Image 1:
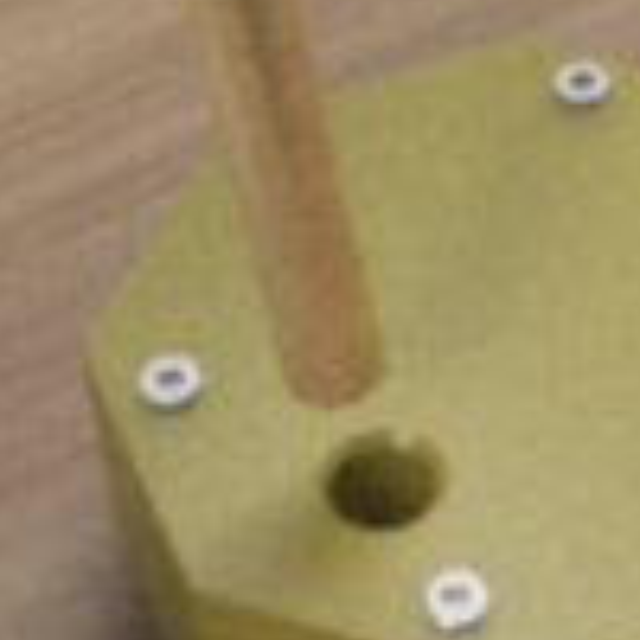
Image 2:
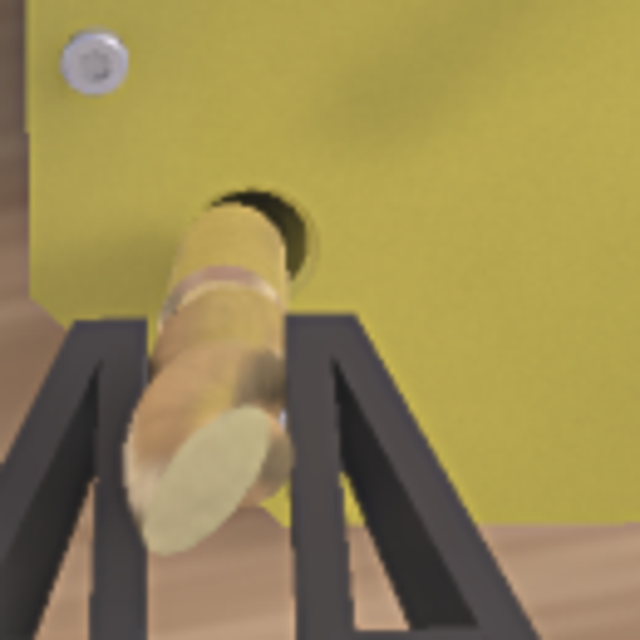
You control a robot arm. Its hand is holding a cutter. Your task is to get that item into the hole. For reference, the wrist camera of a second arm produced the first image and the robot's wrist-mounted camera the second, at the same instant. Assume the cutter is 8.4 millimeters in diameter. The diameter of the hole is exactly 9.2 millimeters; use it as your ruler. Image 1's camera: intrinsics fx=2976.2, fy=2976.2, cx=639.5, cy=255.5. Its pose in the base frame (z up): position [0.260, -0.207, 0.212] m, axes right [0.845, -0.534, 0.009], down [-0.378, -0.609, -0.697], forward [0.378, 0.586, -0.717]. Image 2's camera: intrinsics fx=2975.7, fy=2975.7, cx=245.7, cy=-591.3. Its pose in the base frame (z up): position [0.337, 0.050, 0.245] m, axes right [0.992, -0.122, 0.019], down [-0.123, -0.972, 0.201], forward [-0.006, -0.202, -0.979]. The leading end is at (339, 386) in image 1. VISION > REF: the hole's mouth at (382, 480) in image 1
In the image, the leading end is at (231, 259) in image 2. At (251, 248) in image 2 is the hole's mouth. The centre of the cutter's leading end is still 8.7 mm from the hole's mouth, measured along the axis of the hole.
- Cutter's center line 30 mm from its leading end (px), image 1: (255, 48)
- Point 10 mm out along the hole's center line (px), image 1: (375, 399)
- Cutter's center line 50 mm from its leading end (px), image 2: (220, 359)
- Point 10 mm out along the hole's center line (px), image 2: (254, 310)
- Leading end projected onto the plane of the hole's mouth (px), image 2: (230, 207)
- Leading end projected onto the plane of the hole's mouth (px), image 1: (346, 456)
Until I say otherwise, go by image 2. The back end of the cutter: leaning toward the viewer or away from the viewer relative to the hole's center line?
Toward
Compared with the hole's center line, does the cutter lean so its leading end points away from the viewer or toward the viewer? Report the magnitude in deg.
Away, 21 degrees
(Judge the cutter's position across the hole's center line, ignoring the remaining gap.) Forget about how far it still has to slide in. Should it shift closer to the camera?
No
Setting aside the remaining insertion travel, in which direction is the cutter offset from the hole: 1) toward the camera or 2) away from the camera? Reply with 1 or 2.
1
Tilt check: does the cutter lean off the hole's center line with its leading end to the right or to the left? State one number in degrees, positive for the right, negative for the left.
+1
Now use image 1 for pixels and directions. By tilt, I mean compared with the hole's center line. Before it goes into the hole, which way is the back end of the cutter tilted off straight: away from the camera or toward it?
The back end is tilted 20° away from the camera.
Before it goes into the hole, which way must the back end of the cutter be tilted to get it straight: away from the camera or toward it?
The back end must be tilted 20° toward the camera.
